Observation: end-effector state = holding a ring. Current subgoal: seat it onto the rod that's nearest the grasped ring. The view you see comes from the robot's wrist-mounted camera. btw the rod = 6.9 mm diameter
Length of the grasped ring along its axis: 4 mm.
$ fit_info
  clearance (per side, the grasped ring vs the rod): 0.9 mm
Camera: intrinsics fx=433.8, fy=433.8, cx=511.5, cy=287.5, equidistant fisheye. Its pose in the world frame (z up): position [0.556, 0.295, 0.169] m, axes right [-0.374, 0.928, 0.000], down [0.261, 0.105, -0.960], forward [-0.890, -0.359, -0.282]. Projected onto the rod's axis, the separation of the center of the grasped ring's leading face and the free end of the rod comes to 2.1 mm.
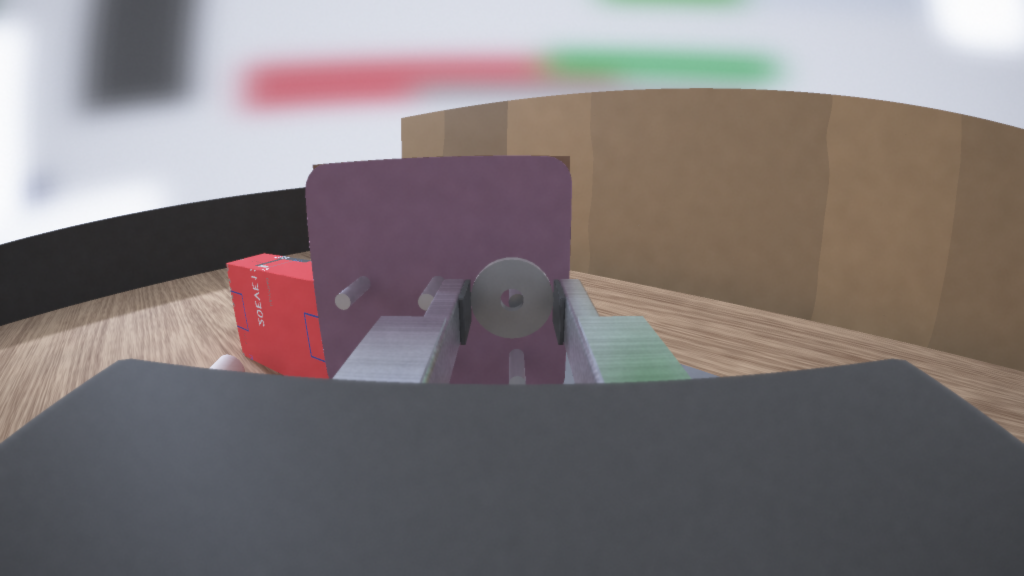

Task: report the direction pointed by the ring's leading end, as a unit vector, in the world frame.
[-0.93, -0.36, 0.00]

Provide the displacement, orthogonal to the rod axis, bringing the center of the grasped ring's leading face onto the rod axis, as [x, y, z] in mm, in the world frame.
[-0.8, 2.0, -3.0]

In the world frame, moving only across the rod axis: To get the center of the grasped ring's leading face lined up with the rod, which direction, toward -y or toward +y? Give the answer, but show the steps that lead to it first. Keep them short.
Move to the right ≈ 2.1 mm, along [-0.37, 0.93, 0.02]
Move further from the camera ≈ 3.0 mm, along [-0.01, 0.02, -1.00]
y: 2.1 × 0.93 + 3.0 × 0.02 = 2.0 mm
Final answer: +y

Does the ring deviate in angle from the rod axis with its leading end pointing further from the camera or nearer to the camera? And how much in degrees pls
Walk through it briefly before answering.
Leading end at (512, 296)
10 mm back along its center line: (511, 305)
If it were straight, that would be at (512, 305)
The difference has a component of 0.1 px further from the camera
At about 2.66 px/mm, that's 0.1 / 2.66 = 0.0 mm
Its rear end leans asin(0.0 / 10) = 0° that way
Final answer: 0 degrees

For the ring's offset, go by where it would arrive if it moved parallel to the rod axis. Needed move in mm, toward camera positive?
-3.0 mm

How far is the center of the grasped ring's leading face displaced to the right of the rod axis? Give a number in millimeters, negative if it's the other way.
-2.1

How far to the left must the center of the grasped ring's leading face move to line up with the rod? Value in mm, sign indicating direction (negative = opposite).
-2.1

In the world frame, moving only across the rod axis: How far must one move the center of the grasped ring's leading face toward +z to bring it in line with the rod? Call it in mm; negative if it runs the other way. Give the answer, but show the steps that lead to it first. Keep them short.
Move to the right ≈ 2.1 mm, along [-0.37, 0.93, 0.02]
Move further from the camera ≈ 3.0 mm, along [-0.01, 0.02, -1.00]
z: 2.1 × 0.02 + 3.0 × -1.0 = -3.0 mm
Final answer: -3.0
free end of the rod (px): (517, 302)
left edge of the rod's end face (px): (508, 302)
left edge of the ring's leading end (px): (471, 297)
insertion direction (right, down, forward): [0.00, -0.28, 0.96]
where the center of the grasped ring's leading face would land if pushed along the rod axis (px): (512, 295)
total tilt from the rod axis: 1 degree
